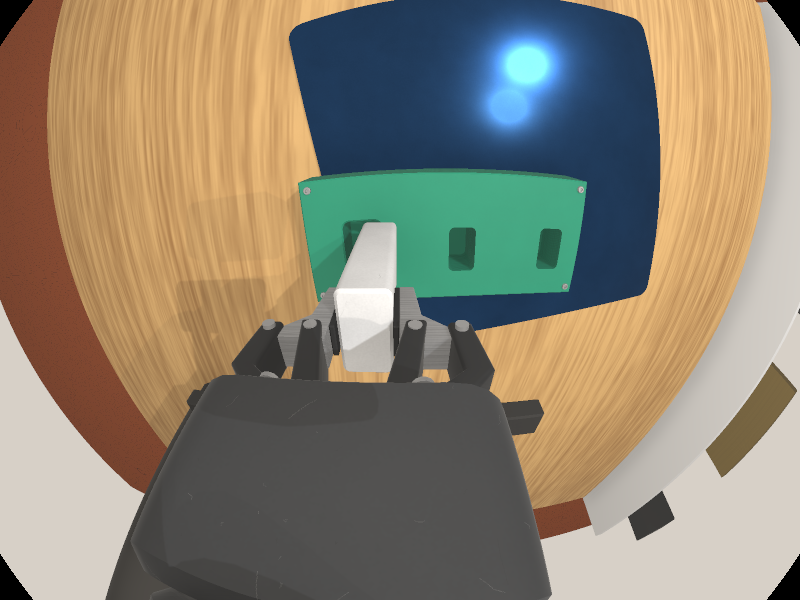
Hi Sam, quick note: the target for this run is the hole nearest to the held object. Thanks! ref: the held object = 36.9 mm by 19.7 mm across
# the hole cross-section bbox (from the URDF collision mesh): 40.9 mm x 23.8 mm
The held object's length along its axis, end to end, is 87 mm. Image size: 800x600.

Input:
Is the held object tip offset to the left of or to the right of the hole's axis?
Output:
right
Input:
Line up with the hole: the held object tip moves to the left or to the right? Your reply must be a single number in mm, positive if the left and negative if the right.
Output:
9.3
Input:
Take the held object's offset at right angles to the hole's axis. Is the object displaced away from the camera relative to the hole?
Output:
No
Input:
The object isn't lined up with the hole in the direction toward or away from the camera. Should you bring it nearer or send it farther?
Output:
Farther
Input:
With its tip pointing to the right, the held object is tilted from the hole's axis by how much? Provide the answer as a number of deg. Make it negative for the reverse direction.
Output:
0.1
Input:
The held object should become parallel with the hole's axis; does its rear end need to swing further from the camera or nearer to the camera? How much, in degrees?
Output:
0.1° further
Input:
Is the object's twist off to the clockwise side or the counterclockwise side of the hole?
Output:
clockwise
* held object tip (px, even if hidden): [380, 250]
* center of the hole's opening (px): [364, 253]
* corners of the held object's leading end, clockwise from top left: [365, 224], [394, 223], [394, 276], [367, 276]
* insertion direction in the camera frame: [0.00, -0.50, 0.87]
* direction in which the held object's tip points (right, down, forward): [0.00, -0.49, 0.87]
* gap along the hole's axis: 0.2 mm
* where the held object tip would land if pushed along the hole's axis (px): [380, 250]
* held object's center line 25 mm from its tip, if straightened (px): [377, 267]
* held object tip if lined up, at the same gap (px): [364, 253]
